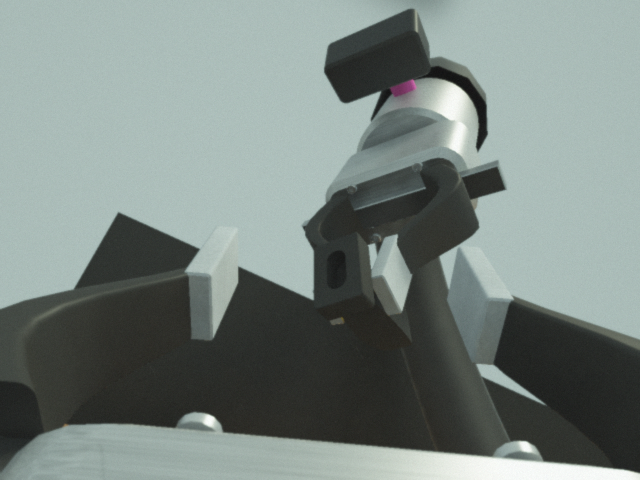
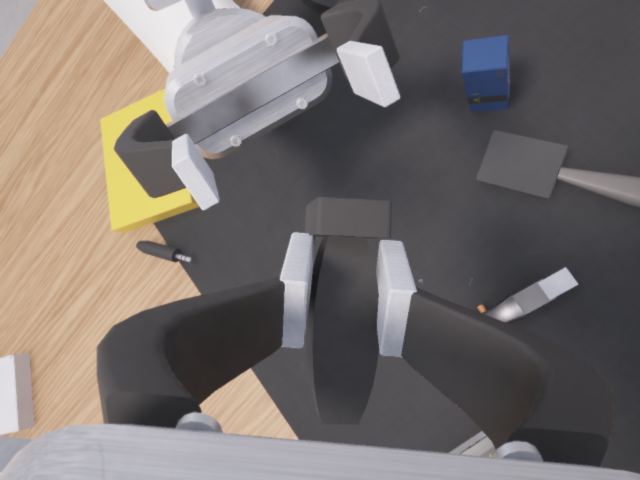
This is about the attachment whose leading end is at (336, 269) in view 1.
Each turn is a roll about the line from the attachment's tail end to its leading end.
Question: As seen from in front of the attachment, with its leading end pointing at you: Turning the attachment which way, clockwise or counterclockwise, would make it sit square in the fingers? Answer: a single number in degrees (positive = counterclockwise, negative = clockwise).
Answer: -8
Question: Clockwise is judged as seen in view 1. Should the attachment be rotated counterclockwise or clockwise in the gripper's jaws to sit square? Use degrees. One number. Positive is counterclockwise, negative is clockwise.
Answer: -8
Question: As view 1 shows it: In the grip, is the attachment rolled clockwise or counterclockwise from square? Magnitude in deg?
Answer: counterclockwise, 8°
